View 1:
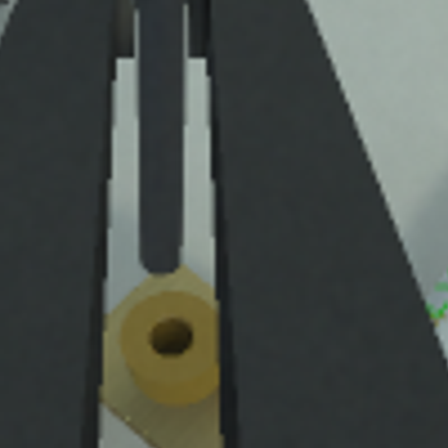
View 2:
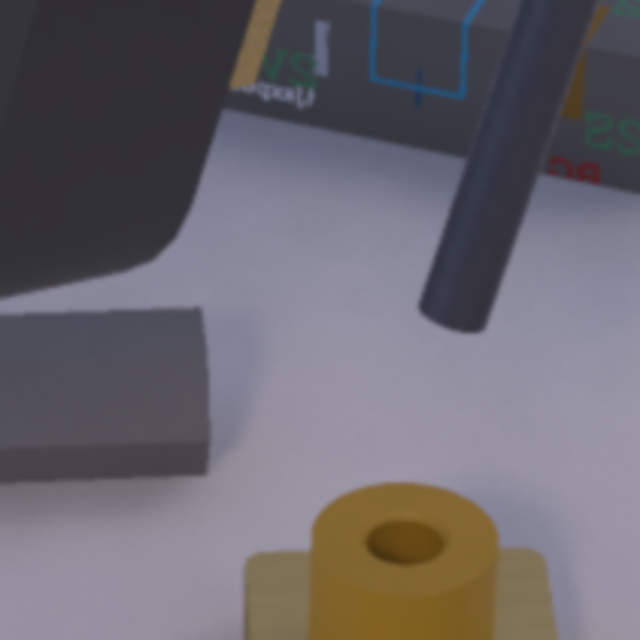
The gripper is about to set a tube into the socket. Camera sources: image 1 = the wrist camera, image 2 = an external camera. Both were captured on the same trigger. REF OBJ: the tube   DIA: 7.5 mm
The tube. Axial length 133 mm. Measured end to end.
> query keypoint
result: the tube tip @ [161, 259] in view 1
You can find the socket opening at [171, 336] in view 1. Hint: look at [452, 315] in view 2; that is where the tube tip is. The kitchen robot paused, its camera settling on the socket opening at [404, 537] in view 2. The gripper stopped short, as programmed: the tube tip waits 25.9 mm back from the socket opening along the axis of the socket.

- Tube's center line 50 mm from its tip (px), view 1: [161, 47]
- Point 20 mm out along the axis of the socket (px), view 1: [161, 299]
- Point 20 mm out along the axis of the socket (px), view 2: [411, 381]
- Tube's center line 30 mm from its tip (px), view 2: [540, 56]
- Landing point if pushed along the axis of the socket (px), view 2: [443, 518]
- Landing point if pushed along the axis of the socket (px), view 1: [173, 311]

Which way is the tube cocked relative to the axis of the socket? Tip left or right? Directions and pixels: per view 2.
Left

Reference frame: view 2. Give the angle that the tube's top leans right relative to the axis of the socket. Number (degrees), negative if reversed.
14.9

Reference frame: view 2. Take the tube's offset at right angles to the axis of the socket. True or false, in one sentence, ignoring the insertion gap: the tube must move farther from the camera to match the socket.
False, it must not move farther from the camera.

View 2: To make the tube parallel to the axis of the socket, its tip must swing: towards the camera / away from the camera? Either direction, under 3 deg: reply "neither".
Away

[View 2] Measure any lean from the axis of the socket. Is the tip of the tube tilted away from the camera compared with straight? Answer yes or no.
no

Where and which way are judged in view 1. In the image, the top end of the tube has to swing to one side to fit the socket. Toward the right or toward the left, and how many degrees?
Toward the left, 8.9°

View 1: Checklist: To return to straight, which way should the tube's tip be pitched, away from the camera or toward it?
The tip should be pitched 15.3° away from the camera.

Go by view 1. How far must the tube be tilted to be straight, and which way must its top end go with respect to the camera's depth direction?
15.3 degrees, top end toward the camera
